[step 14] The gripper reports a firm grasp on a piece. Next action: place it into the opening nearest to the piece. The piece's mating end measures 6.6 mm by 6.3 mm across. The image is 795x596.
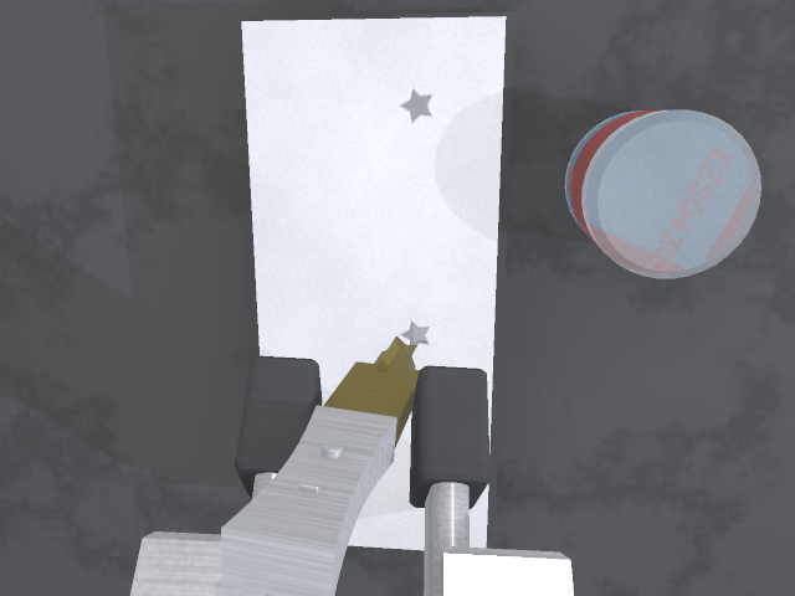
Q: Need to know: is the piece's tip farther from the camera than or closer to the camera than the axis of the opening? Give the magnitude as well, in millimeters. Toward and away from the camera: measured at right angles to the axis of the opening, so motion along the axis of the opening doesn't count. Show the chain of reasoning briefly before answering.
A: Leading end at (402, 350), opening at (415, 335)
Gap along the axis ≈ 42.2 mm
Pushed straight in, it lands at (419, 292)
Its miss has a component of 42.6 px closer to the camera
Scale that way ≈ 3.98 px/mm
Offset = 42.6 / 3.98 = 10.7 mm
=> closer, 10.7 mm
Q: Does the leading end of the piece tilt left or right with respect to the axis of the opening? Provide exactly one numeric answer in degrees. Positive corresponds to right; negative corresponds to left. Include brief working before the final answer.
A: Leading end at (402, 350)
50 mm back along its center line: (318, 495)
If it were straight, that would be at (360, 499)
The difference has a component of 41.2 px left
At about 9.01 px/mm, that's 41.2 / 9.01 = 4.6 mm
Its back end leans asin(4.6 / 50) = 5° that way, so its leading end points right
=> 5
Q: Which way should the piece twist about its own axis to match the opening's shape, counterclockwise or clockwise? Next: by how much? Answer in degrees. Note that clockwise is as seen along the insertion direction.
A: counterclockwise, 4°
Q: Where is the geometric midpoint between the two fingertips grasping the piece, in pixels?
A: (368, 384)
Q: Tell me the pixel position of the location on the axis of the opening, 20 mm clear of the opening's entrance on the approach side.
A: (408, 364)
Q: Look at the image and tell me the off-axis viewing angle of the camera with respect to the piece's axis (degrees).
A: 22°
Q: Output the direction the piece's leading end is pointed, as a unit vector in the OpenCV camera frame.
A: [0.20, -0.25, 0.95]
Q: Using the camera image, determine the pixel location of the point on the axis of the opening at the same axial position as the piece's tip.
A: (398, 406)
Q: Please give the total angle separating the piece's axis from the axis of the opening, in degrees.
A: 5°
